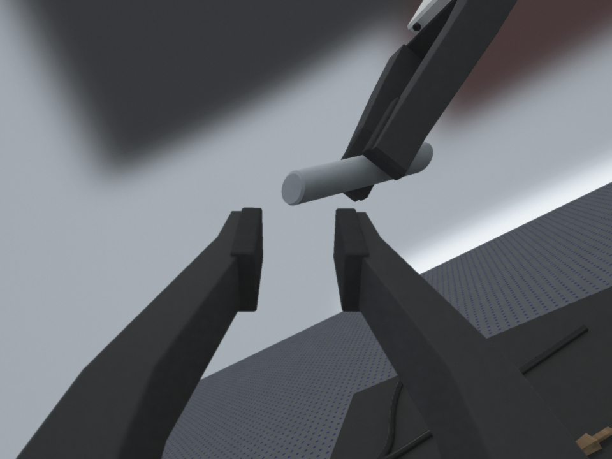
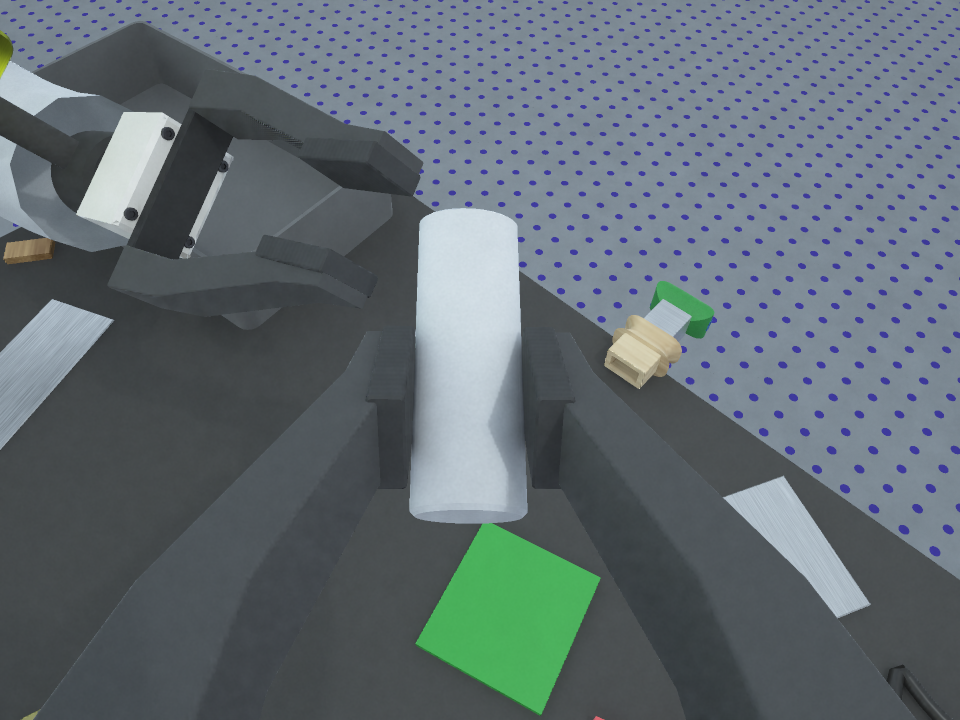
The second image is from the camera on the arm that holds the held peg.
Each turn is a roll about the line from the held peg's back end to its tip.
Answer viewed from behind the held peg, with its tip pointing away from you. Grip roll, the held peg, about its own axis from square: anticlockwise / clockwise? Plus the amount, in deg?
3.2° clockwise
